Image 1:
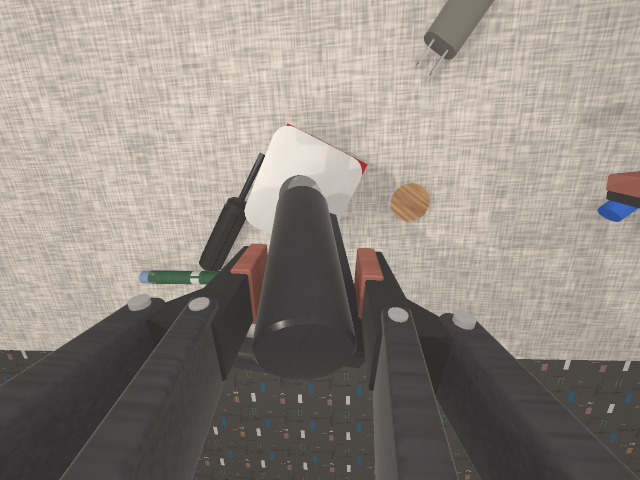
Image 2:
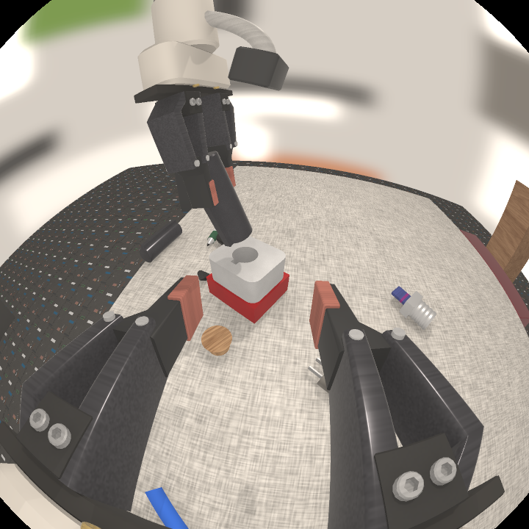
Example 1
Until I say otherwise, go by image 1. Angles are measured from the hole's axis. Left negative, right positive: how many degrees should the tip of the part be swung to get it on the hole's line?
8°
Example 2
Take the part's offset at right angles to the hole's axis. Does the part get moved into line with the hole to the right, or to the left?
left
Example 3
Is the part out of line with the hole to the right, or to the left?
right
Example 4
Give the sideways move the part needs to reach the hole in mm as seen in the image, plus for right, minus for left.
-6 mm
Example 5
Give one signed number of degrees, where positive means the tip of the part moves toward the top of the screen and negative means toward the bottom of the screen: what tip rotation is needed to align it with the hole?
-18
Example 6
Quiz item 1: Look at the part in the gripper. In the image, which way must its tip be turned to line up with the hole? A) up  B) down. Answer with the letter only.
B
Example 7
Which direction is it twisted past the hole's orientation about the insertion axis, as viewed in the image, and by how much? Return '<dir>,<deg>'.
counterclockwise,4
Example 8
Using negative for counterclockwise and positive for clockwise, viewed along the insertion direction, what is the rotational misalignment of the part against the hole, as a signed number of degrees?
-4°
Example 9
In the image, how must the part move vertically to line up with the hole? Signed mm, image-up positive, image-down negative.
+4 mm
